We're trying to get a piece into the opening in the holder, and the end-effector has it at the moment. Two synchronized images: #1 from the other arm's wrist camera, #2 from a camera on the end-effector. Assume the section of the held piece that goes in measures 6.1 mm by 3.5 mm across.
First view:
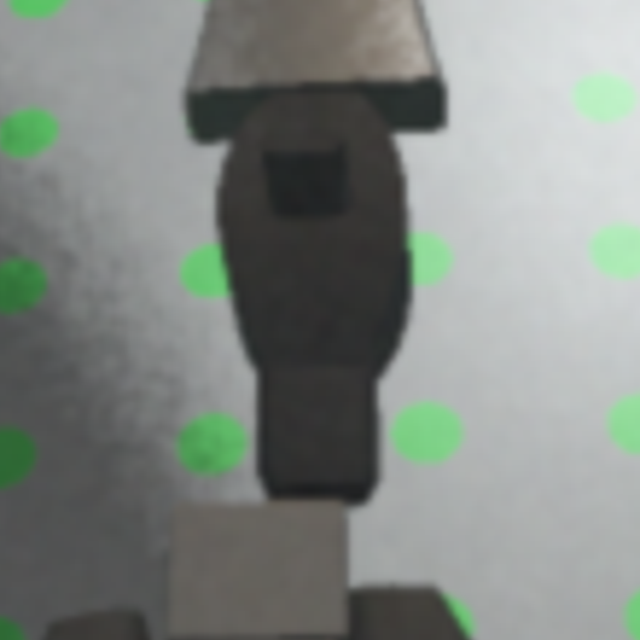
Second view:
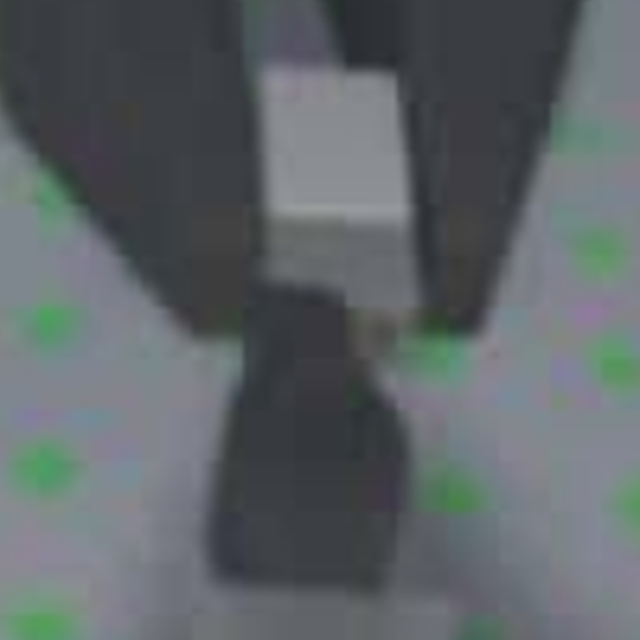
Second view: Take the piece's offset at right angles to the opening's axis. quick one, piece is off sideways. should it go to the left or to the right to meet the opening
to the right
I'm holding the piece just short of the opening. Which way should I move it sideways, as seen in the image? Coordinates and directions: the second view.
Right.
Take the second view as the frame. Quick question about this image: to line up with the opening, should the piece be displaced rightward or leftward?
It should be displaced rightward.
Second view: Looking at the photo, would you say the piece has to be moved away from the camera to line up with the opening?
Yes
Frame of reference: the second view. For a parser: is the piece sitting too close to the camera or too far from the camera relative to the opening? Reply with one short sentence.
It is too close to the camera.
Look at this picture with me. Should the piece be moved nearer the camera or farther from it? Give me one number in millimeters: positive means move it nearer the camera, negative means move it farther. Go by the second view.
-3.3 mm
